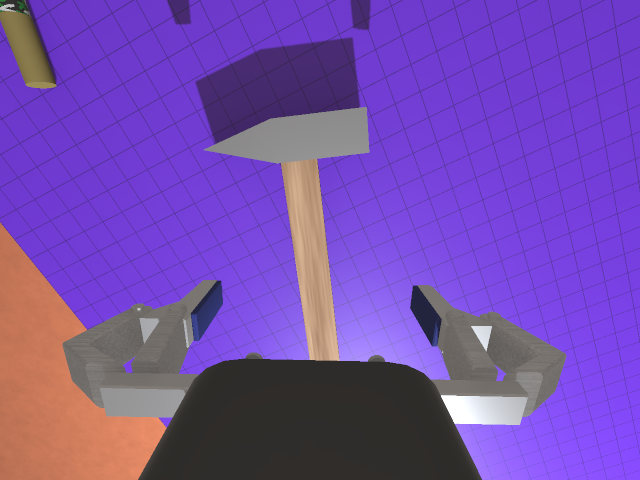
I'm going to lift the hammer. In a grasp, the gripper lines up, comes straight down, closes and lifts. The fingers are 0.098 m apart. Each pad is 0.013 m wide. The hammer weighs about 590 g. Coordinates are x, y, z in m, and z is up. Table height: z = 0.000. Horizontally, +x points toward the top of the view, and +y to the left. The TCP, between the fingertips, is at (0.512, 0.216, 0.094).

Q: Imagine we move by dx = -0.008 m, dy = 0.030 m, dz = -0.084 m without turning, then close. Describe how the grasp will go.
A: It swings in the fingers, since they grip too far from its center of mass.
